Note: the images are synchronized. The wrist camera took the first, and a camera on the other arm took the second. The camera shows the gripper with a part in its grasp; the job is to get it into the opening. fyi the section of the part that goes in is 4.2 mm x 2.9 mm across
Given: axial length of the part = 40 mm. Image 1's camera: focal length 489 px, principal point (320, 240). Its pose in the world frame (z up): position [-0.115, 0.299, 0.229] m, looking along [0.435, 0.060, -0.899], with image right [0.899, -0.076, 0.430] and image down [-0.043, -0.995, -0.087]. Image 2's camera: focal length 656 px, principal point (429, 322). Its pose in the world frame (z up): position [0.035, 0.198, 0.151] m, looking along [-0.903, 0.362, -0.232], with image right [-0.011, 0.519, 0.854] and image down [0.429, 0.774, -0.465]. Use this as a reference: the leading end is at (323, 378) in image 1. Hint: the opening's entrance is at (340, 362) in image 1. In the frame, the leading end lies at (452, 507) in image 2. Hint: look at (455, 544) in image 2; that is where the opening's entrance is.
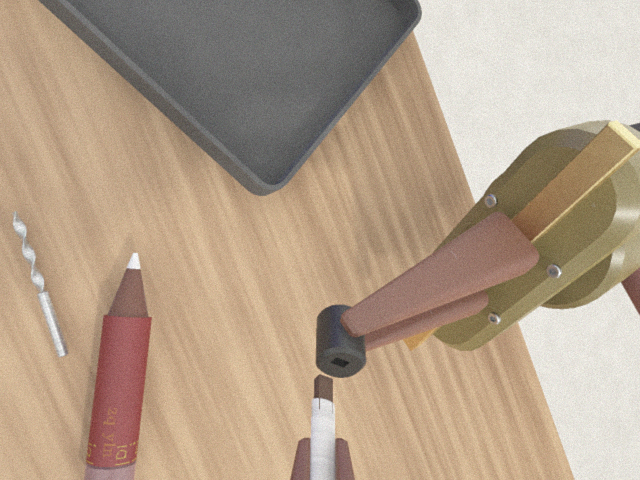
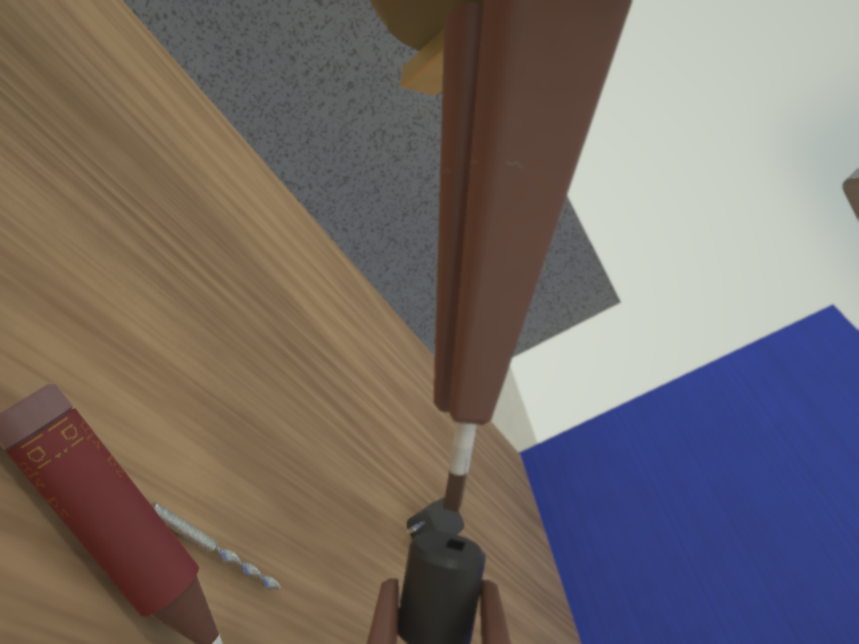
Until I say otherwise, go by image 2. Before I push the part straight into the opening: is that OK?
Not yet. Shift the part 0.0018 m right and 0.0041 m to the near side. Then guide it straight in.
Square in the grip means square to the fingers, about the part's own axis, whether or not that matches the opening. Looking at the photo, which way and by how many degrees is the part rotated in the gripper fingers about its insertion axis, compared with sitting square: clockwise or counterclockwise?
clockwise, 31°
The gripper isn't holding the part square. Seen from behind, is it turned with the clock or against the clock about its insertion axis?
It's turned with the clock.
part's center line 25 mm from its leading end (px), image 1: (322, 475)
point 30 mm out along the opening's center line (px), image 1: (342, 474)
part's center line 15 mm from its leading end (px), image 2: (465, 427)
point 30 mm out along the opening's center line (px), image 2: (484, 379)
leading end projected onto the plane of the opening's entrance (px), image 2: (447, 534)
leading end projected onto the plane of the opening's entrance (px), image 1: (323, 362)
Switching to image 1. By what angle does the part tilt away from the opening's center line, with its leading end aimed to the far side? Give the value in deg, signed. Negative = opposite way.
0
